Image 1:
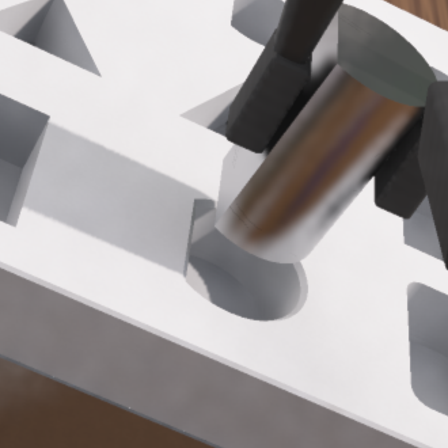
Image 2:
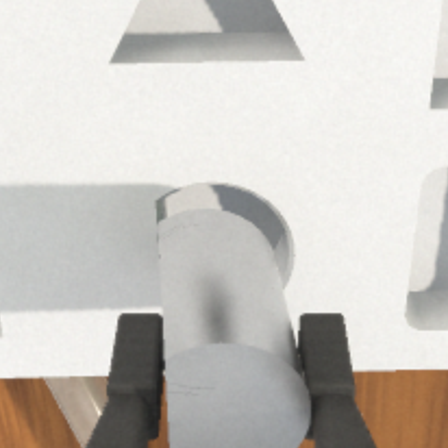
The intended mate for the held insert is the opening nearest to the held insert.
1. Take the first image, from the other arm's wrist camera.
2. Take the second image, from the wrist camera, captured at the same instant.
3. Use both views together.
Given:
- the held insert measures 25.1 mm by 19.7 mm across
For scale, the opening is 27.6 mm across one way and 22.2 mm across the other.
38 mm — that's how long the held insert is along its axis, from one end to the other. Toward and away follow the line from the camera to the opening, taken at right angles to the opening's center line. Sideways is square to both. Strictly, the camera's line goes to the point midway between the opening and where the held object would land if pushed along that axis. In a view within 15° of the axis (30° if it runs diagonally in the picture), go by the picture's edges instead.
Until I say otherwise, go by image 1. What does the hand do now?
Tilt the held insert's tail end 3° left and 2° to the near side, pivoting on its leading end. Move the held insert 2.1 mm right and 1.8 mm to the near side. Then push it straight in.
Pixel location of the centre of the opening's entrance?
[235, 258]
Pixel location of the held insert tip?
[253, 209]
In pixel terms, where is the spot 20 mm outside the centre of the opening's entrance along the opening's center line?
[288, 180]
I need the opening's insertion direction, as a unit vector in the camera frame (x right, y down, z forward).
[-0.42, 0.71, 0.57]
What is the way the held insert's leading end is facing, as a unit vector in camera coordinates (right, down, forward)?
[-0.48, 0.69, 0.55]
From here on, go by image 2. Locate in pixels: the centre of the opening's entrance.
[212, 257]
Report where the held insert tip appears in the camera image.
[203, 275]
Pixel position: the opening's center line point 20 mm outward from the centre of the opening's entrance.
[212, 321]
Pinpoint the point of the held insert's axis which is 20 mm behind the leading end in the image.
[211, 343]
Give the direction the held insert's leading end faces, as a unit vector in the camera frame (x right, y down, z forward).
[-0.09, -0.59, 0.80]
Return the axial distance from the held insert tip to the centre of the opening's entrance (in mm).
9.7
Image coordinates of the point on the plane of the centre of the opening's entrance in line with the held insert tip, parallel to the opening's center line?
[203, 246]
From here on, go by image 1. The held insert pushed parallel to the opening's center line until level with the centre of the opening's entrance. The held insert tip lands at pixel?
[228, 246]
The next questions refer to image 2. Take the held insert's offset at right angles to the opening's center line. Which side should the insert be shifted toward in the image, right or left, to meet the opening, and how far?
Right, 1.6 mm
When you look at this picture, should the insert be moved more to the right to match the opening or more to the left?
right
